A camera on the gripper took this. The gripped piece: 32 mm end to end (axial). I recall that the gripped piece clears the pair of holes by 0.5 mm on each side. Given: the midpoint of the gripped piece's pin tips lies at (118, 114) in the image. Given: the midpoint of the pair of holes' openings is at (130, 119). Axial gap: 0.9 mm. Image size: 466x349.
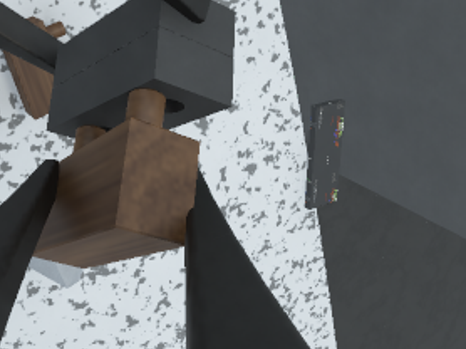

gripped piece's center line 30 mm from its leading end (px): (98, 244)
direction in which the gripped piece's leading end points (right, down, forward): [0.10, -0.91, 0.39]
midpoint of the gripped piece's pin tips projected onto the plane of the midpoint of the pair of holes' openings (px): (118, 110)
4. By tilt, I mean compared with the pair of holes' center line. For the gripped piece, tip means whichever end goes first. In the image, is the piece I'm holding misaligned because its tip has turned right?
Yes
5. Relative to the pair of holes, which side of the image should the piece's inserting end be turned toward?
Left
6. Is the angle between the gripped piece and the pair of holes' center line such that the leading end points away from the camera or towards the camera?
away
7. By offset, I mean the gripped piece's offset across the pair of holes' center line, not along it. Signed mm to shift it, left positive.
-3 mm
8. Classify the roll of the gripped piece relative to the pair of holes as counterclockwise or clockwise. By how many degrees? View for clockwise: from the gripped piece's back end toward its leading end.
counterclockwise, 5°
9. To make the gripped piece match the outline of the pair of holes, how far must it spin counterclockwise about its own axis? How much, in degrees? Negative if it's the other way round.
-5
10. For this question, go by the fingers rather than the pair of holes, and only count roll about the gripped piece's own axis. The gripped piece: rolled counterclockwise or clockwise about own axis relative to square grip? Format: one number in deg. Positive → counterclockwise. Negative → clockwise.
-32
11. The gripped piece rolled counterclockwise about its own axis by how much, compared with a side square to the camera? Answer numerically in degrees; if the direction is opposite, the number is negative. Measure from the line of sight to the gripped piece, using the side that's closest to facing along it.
-25
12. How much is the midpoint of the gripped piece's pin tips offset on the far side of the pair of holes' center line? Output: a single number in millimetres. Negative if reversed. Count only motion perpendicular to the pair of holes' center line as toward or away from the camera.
-6
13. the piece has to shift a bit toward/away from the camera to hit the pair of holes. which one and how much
away, 6 mm
